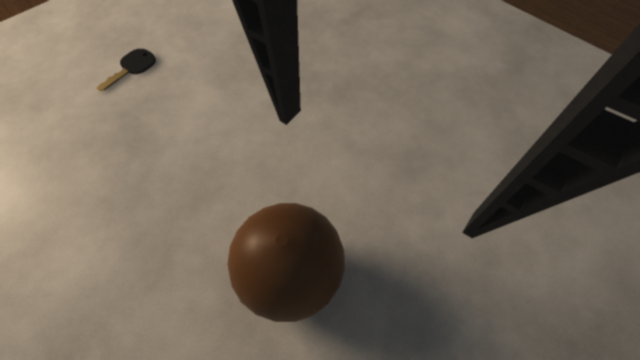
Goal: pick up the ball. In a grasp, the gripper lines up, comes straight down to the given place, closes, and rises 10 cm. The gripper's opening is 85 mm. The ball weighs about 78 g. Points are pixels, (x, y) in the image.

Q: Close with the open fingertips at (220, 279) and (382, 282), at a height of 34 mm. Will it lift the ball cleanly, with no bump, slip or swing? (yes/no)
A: yes
